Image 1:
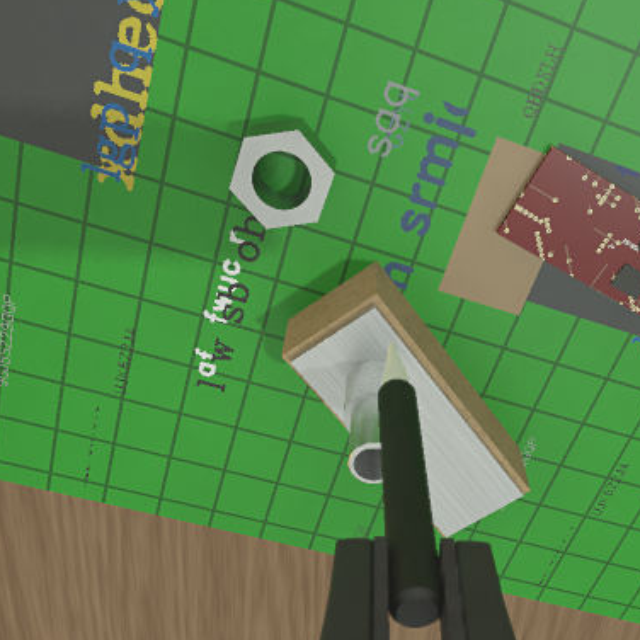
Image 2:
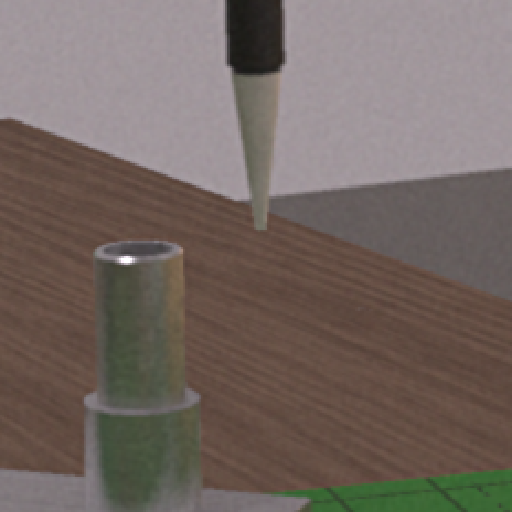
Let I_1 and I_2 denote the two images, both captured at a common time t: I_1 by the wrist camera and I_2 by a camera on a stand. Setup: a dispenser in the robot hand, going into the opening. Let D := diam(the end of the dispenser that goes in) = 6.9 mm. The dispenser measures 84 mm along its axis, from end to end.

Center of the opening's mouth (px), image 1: [373, 464]
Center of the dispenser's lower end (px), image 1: [392, 345]
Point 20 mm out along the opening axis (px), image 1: [373, 513]
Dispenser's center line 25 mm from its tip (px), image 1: [397, 401]
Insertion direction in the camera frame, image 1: [-0.06, -0.55, 0.83]
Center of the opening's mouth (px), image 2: [138, 249]
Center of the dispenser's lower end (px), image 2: [260, 228]
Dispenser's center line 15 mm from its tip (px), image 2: [257, 119]
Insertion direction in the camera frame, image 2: [0.01, 0.99, 0.14]
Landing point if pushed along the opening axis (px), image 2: [261, 304]
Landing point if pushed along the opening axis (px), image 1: [391, 324]
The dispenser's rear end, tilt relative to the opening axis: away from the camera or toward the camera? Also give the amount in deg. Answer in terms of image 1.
Toward, 1 degree
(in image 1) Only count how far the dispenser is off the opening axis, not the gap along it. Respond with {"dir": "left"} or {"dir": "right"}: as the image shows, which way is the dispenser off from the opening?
{"dir": "right"}
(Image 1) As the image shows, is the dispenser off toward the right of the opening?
Yes
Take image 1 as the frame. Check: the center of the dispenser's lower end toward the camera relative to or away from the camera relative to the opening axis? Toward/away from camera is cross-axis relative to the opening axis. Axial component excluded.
Toward
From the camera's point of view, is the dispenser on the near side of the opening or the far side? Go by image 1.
The near side.
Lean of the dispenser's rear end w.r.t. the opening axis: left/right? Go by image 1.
Right
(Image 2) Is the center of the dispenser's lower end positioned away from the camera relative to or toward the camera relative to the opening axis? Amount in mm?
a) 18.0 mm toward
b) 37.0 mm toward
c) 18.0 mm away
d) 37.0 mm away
b
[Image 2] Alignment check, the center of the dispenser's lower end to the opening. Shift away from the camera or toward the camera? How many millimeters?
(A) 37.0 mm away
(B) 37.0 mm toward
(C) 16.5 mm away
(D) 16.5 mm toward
A
